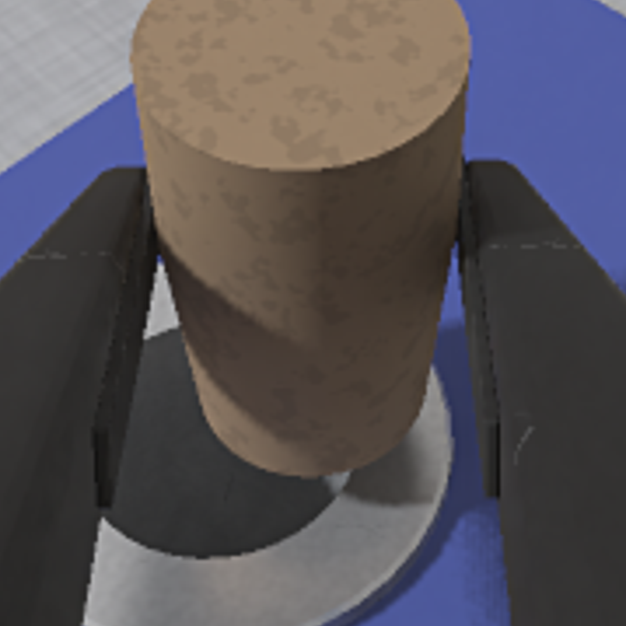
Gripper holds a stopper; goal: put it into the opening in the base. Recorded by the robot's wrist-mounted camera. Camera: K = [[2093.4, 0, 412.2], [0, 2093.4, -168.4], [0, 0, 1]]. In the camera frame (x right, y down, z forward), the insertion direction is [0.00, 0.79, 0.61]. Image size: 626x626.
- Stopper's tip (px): (313, 379)
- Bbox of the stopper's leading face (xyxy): [200, 291, 426, 476]
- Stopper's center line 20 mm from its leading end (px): (306, 190)
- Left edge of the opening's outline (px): (73, 444)
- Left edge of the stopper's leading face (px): (199, 389)
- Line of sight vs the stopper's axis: 38°
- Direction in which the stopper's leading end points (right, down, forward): [-0.01, 0.79, 0.61]
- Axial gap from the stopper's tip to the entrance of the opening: 5 mm
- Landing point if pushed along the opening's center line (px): (315, 425)
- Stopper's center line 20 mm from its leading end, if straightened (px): (306, 190)
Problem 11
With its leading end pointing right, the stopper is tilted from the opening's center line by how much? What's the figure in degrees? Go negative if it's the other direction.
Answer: 0
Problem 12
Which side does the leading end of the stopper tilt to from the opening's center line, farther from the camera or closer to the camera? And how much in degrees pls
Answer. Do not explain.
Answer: 0°
